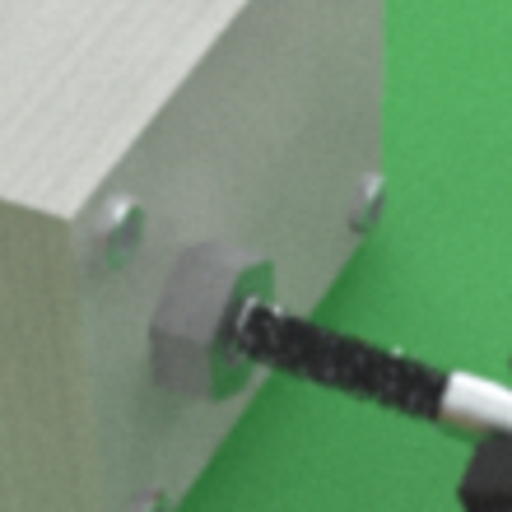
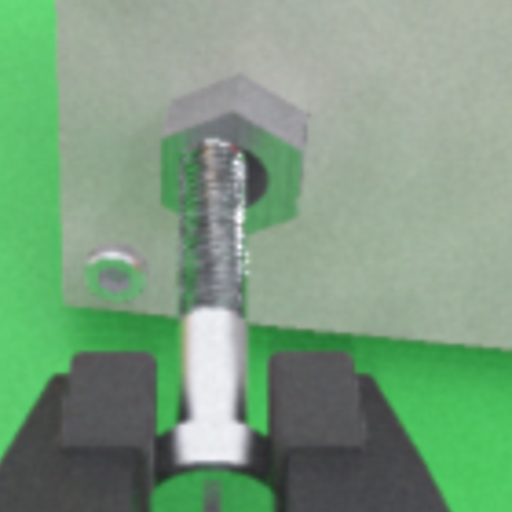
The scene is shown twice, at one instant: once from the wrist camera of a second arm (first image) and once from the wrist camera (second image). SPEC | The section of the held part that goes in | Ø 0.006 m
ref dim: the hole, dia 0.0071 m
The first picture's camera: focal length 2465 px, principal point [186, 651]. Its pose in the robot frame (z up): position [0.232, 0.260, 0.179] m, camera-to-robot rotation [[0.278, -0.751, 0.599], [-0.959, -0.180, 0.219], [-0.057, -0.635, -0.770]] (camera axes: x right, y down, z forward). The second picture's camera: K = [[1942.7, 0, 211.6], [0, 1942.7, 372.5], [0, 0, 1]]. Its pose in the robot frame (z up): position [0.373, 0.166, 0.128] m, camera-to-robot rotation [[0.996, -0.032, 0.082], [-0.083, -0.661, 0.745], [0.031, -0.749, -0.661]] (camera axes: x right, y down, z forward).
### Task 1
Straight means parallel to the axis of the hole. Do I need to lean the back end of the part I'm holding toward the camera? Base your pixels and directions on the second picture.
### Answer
Yes.

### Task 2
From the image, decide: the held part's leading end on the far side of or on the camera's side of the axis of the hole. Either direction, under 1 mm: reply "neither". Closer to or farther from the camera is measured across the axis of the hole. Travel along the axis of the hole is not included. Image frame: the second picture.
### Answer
camera's side

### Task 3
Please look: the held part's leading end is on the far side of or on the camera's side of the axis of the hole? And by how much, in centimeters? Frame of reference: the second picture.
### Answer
0.21 cm to the camera's side

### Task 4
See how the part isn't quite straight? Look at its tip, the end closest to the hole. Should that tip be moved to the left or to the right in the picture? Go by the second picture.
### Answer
Right

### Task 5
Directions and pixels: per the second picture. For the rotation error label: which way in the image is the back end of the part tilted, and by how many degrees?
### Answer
Right, 8°
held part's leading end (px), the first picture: [241, 325]
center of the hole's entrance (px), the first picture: [243, 330]
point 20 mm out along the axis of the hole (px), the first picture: [445, 394]
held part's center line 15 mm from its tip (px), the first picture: [398, 383]
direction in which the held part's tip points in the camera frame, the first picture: [-0.93, -0.36, 0.11]
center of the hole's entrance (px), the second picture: [230, 178]
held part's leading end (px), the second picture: [212, 161]
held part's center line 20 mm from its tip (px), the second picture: [212, 335]
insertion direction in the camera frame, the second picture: [0.12, -0.65, 0.75]
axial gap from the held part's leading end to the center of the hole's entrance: 0.08 cm
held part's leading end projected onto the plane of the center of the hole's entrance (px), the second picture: [213, 156]
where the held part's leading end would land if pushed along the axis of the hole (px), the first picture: [234, 323]
